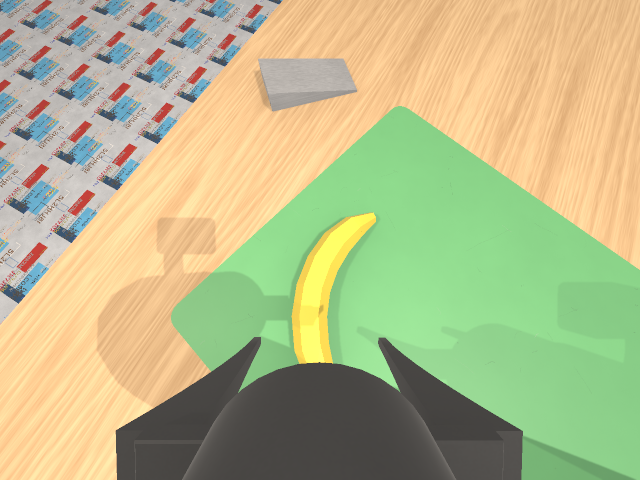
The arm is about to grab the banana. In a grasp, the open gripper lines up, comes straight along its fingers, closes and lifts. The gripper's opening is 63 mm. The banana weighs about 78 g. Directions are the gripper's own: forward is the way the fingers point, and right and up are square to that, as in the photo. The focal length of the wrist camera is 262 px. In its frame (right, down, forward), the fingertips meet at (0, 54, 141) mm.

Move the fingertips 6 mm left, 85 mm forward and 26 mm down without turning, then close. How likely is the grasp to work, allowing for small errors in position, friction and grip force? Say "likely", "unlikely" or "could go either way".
likely

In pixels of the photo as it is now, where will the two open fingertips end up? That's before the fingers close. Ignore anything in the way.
(276, 328) and (349, 328)

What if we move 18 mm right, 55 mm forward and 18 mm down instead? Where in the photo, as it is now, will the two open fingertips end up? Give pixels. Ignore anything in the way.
(301, 333) and (385, 333)

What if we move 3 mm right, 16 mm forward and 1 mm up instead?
(272, 327) and (378, 328)

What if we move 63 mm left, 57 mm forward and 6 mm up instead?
(194, 301) and (278, 301)

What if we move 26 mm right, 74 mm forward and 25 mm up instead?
(313, 272) and (390, 272)
